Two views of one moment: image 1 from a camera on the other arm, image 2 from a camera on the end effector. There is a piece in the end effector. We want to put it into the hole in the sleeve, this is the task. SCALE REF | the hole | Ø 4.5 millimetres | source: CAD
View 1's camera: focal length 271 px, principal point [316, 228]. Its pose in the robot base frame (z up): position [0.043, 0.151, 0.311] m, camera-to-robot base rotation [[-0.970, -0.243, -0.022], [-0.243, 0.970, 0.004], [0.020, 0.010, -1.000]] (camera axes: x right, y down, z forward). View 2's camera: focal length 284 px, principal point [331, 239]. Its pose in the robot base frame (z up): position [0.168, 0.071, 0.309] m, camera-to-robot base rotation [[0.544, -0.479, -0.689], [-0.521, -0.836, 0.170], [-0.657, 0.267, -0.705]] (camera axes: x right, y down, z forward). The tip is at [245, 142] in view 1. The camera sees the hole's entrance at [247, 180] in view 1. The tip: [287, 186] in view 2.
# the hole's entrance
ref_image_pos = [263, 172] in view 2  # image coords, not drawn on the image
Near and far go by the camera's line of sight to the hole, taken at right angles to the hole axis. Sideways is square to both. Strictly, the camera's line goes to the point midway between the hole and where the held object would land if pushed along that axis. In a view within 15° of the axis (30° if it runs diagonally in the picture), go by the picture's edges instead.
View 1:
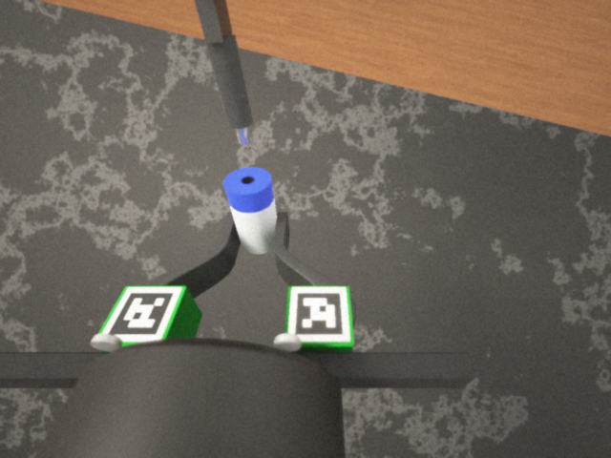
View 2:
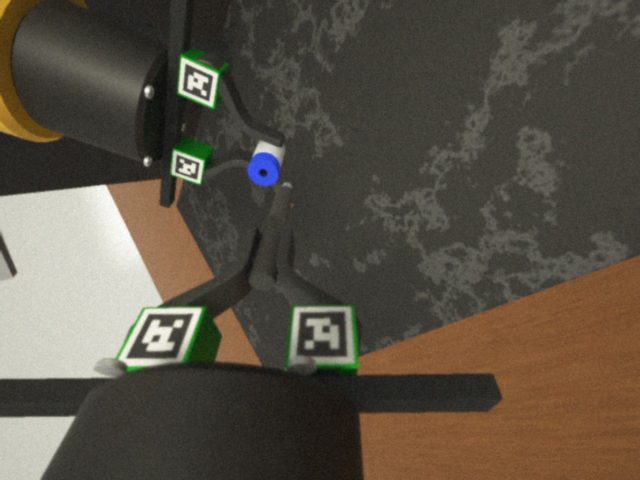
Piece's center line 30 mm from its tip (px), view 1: [219, 36]
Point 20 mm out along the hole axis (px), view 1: [234, 119]
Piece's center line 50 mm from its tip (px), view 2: [269, 255]
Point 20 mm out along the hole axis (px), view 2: [255, 195]
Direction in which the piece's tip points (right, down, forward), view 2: [0.01, -0.64, 0.77]
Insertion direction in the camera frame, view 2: [0.00, -0.67, 0.74]
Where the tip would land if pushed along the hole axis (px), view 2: [288, 179]
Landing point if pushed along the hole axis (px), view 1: [248, 159]
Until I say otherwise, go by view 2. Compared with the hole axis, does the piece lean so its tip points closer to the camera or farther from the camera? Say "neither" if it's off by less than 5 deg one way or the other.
neither
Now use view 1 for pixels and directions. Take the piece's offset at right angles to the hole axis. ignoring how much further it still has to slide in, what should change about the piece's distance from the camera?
make it closer
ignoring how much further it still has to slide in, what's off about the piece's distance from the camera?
it's too far
